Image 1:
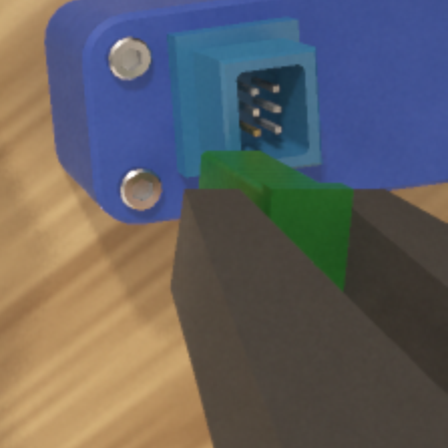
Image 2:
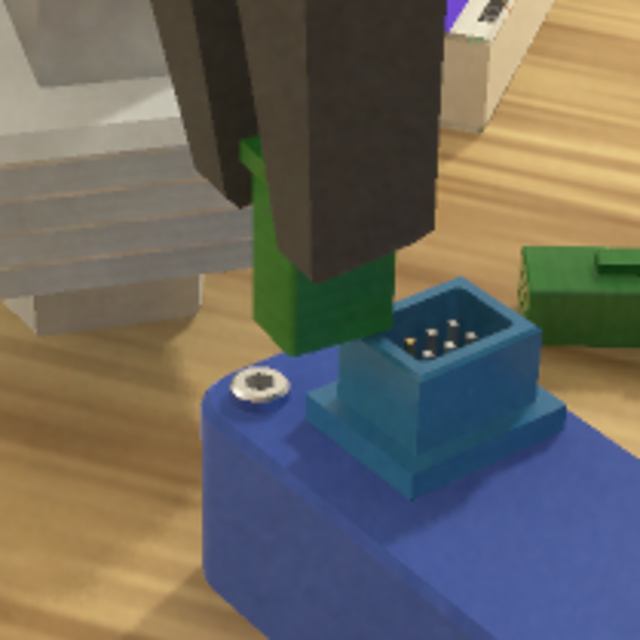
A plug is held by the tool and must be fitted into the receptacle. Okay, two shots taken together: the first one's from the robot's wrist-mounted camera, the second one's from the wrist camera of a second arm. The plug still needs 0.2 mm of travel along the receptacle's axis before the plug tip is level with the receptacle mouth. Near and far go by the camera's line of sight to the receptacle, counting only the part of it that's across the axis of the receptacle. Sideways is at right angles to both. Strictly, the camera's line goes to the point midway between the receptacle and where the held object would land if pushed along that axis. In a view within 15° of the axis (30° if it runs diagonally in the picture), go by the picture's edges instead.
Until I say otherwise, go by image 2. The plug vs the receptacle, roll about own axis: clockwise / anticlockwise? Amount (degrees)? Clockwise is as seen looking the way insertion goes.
Clockwise, 8 degrees
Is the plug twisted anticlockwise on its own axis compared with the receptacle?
No
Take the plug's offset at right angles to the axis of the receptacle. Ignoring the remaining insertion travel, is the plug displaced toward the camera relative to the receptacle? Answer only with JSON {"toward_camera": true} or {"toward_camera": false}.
{"toward_camera": true}
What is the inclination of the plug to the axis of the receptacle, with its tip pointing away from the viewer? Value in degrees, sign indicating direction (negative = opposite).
0
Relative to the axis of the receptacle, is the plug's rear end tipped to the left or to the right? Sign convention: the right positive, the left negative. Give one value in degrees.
0
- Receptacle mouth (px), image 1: [273, 114]
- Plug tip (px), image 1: [229, 193]
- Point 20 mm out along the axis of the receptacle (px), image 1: [376, 160]
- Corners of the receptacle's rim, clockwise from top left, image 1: [235, 73], [304, 63], [309, 154], [242, 163]
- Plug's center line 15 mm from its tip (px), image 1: [294, 238]
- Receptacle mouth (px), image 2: [441, 323]
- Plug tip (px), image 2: [322, 324]
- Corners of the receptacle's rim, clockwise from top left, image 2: [365, 323], [459, 285], [517, 324], [422, 364]
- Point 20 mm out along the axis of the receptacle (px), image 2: [454, 120]
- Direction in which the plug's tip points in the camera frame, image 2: [-0.06, 0.82, 0.57]
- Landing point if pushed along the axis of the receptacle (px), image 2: [322, 326]
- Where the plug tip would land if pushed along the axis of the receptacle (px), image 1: [228, 193]
